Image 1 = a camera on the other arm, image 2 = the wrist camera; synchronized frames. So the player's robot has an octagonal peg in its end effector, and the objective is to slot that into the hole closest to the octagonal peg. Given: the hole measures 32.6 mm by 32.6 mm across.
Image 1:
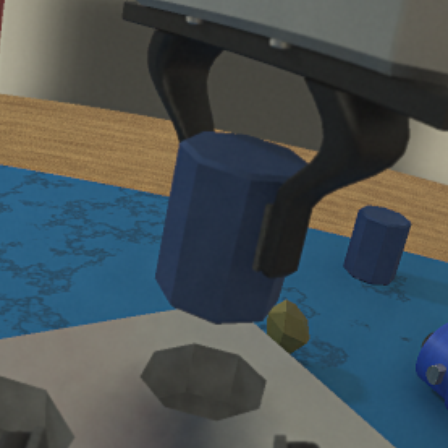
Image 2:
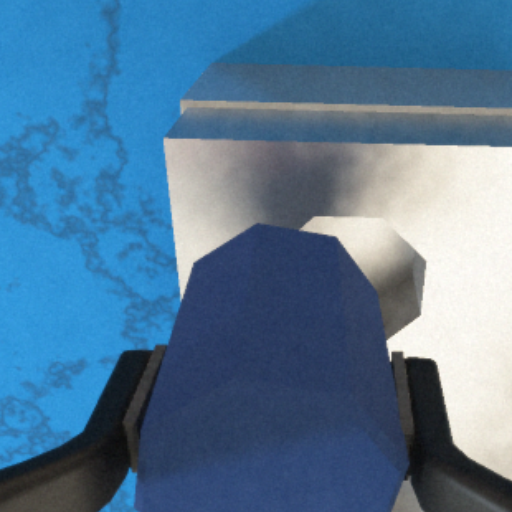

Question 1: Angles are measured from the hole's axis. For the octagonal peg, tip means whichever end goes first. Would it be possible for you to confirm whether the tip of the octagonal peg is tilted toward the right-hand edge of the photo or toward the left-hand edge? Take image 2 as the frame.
It is tilted toward the left-hand edge.
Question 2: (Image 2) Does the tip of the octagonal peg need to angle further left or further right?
Further right
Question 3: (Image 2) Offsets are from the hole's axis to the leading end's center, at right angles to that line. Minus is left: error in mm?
-12.3 mm
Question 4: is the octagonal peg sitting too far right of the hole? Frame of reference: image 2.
no
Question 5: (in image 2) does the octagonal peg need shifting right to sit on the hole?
yes
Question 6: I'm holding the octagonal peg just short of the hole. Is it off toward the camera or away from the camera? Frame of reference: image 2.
It's off toward the camera.
